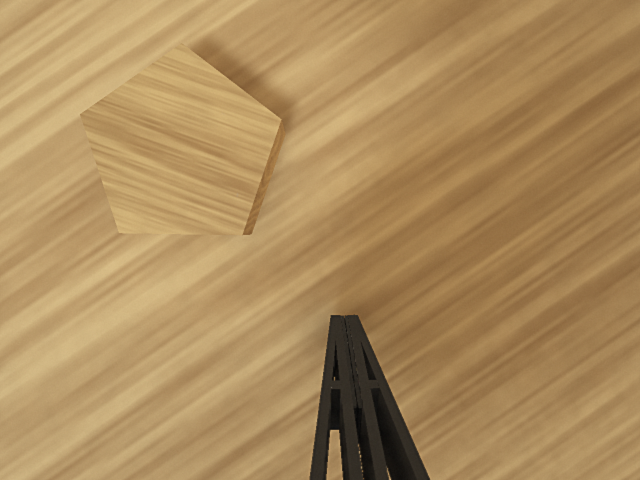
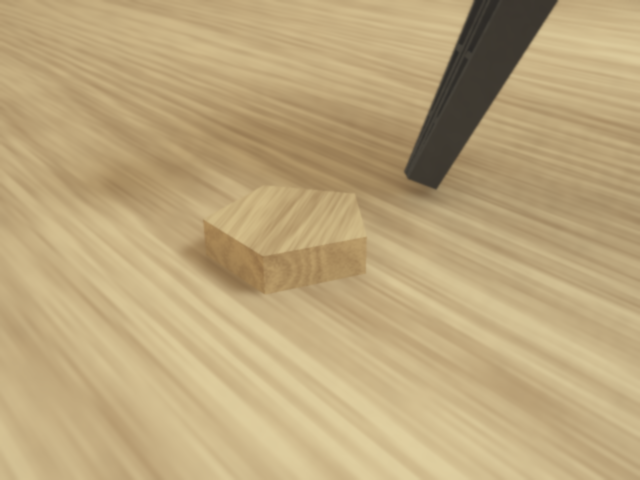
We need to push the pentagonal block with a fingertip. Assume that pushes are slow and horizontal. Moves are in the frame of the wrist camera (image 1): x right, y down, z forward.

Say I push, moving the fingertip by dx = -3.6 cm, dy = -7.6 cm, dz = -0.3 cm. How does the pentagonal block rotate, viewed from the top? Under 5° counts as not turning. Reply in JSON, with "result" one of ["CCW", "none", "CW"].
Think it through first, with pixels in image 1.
The push goes from (343, 331) to (236, 106).
In image 1, it goes mostly up.
The center of mass is at (190, 155).
The push's line passes right of the center of mass.
Pushing up, right of the center of mass, turns it counterclockwise.
Answer: {"result": "CCW"}
